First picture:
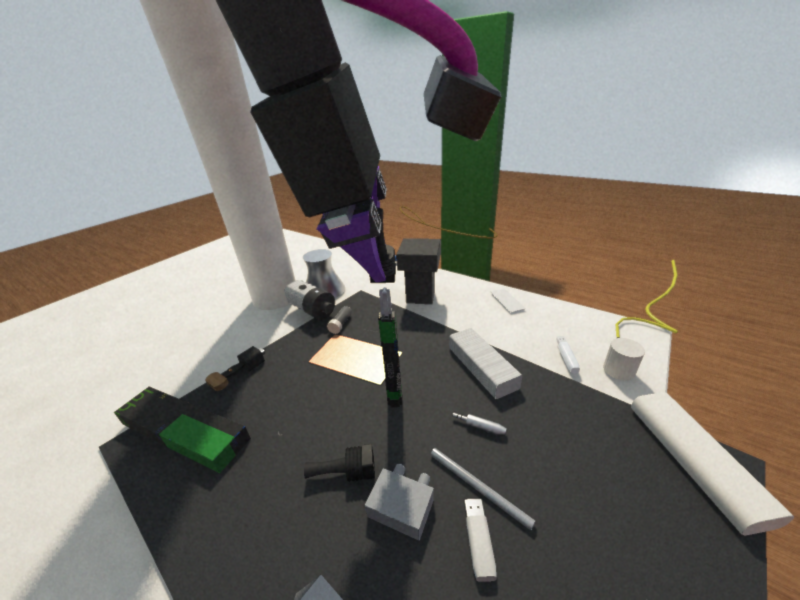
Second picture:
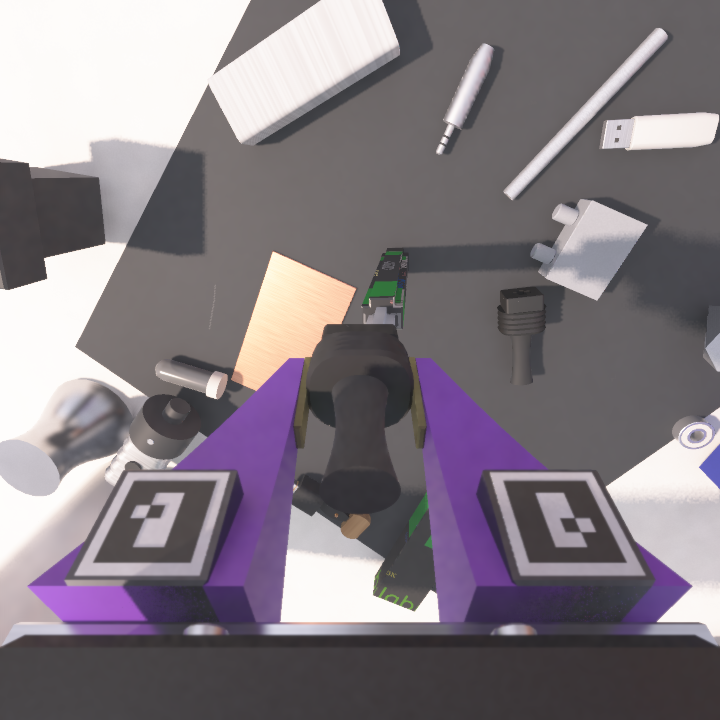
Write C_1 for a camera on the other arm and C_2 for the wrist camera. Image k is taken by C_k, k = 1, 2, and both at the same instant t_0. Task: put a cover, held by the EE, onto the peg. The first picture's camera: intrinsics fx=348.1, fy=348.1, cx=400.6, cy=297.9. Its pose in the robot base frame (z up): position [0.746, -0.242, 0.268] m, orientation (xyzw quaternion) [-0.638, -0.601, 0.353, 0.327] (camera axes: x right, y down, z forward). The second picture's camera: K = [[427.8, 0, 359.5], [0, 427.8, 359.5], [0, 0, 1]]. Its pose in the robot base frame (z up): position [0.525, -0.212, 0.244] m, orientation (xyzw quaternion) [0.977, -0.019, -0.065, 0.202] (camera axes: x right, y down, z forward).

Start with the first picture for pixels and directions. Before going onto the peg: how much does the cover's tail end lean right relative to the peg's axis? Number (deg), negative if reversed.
0

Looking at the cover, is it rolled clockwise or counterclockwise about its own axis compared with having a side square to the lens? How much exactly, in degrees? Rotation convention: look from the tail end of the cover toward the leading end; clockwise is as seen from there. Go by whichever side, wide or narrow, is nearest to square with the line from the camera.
clockwise, 7°

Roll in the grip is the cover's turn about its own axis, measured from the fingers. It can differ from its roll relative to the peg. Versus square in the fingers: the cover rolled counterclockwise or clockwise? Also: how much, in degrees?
0°

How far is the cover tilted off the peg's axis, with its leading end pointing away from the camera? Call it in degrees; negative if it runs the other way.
+7

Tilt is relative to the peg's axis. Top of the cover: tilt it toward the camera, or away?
Away

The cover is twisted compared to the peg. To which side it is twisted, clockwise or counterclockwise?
Clockwise

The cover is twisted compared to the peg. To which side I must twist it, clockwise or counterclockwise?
Counterclockwise

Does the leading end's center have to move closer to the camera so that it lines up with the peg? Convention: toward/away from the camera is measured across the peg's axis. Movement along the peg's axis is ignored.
yes

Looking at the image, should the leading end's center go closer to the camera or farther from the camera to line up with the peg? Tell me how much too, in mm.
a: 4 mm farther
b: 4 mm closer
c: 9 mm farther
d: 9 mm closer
b

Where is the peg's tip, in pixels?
[384, 289]

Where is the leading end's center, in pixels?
[383, 276]

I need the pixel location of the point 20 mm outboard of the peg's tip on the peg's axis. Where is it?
[382, 266]

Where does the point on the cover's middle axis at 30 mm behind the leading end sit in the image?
[379, 242]

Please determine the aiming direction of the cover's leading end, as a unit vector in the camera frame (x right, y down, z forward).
[0.05, 0.77, 0.63]

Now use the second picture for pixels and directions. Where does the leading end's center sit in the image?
[360, 357]

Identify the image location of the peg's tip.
[376, 343]

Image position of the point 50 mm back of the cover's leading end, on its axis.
[360, 475]

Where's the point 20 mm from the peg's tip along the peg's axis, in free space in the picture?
[369, 373]

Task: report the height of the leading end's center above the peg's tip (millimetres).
10 mm

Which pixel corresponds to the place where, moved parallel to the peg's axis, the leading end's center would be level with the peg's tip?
[363, 344]

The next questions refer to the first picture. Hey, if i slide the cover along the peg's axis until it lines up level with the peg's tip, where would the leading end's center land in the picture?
[384, 286]

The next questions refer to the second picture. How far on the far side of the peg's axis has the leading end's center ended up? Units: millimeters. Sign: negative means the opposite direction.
+1

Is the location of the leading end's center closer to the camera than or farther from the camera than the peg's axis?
farther

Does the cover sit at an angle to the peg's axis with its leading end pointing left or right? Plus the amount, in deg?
left, 7°

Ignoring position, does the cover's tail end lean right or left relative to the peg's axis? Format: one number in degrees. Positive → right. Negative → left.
+7
